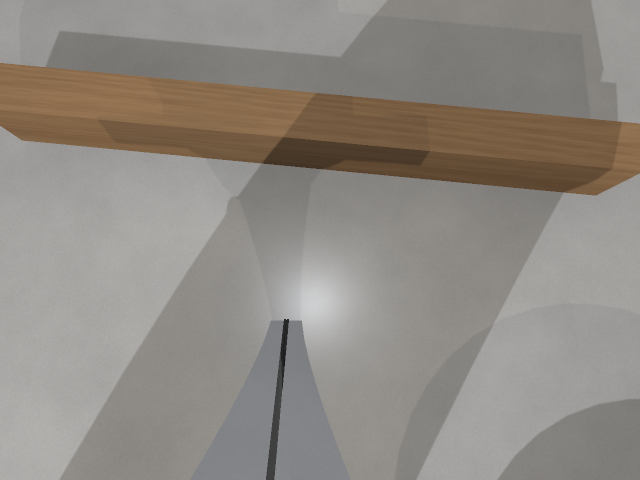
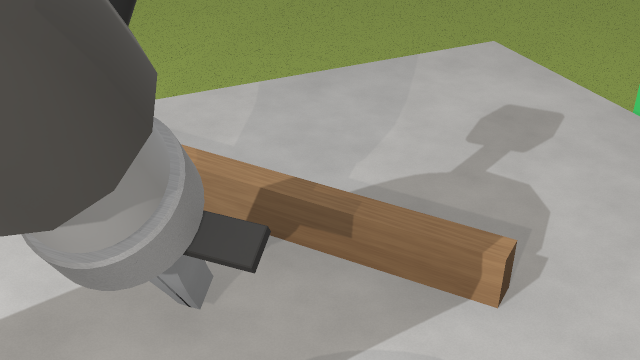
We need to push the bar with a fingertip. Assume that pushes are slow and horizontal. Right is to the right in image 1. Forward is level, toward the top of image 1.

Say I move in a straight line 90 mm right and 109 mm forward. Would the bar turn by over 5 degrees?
Yes

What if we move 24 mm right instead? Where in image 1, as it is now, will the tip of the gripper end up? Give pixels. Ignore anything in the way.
[352, 338]
